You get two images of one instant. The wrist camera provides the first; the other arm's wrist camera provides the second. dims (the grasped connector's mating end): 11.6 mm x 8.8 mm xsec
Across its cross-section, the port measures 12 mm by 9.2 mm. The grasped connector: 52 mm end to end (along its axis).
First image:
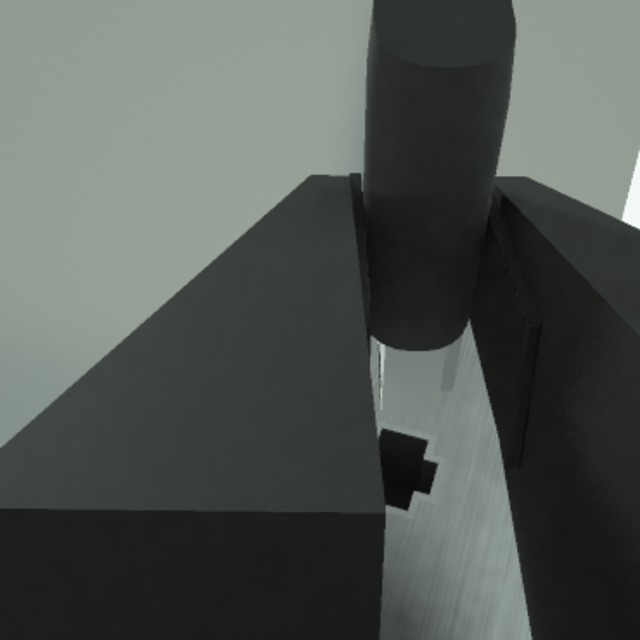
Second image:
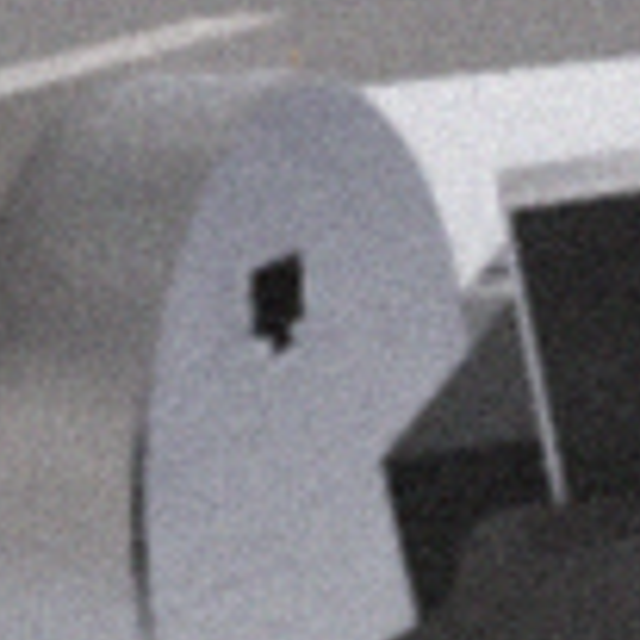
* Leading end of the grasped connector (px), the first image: (406,375)
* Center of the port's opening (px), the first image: (394,468)
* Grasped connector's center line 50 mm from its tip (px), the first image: (441,37)
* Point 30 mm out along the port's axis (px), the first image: (409,330)
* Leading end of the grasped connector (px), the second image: (487,296)
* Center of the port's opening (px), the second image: (277,295)
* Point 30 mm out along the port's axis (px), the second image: (572,294)
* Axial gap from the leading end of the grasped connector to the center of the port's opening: 22 mm
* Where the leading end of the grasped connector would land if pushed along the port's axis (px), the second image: (277,296)
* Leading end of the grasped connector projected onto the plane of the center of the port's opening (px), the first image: (395,468)
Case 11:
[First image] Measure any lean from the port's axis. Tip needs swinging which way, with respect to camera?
Toward the camera.
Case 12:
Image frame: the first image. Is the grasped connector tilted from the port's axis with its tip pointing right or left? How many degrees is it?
Right, 0.3 degrees
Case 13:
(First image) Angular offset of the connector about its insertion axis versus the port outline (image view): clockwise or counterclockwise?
counterclockwise
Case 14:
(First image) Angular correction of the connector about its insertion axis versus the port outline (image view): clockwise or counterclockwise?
clockwise
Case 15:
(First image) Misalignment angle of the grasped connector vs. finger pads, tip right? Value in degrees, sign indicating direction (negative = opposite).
0.9
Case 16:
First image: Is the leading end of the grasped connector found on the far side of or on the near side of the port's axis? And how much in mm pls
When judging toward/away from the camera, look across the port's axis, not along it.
0 mm
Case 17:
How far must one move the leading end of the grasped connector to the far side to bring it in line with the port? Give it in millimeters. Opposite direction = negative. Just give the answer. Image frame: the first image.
0
